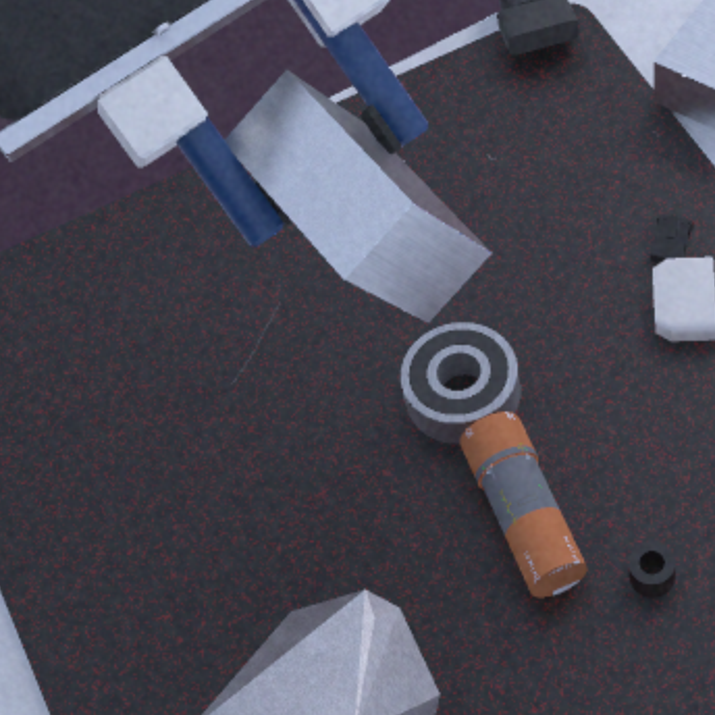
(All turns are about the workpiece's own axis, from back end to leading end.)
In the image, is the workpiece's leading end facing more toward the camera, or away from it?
Toward
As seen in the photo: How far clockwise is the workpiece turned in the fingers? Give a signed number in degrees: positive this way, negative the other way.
-22
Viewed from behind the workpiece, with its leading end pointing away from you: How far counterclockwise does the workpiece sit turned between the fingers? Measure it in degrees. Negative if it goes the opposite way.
-22
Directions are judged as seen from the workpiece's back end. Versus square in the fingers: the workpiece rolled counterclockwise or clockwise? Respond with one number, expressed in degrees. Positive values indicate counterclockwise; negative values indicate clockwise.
-22
